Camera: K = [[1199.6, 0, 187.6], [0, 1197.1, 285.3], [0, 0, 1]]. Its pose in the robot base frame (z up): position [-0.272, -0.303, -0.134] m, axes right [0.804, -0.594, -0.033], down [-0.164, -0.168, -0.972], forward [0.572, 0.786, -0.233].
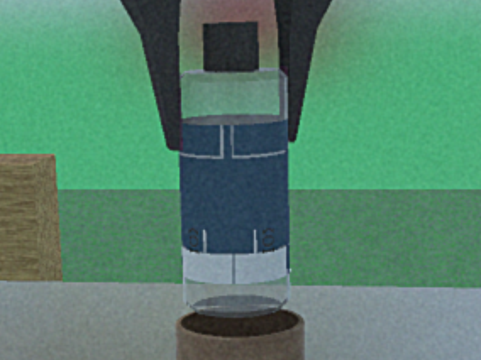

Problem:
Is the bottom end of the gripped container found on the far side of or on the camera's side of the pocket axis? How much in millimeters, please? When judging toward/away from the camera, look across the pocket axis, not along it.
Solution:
far side, 1.3 mm
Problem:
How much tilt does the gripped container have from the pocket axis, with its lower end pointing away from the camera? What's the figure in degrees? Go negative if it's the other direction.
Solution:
0
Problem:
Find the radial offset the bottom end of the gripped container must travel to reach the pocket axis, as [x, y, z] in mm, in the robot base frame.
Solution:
[-0.4, -1.4, 0.0]
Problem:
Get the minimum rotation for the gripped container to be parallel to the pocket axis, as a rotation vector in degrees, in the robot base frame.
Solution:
[0, 0, 0]
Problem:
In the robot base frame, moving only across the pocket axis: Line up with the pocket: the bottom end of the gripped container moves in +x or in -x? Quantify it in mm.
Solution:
-x, 0.4 mm
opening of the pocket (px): [239, 320]
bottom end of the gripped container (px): [237, 305]
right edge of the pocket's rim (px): [299, 319]
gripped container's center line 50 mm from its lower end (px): [232, 118]
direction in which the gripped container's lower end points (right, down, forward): [0.03, 0.97, 0.23]
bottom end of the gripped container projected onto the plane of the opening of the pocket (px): [237, 319]
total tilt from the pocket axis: 0°
